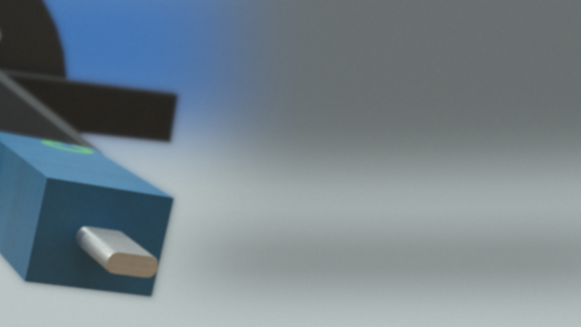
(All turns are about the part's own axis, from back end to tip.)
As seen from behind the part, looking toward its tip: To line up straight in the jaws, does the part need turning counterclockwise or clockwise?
clockwise
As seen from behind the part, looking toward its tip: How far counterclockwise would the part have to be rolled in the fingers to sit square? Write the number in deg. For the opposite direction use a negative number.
-4
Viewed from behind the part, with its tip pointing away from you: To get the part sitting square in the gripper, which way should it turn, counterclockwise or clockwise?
clockwise
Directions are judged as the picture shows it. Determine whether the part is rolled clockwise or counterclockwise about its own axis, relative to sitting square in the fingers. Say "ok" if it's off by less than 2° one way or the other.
clockwise
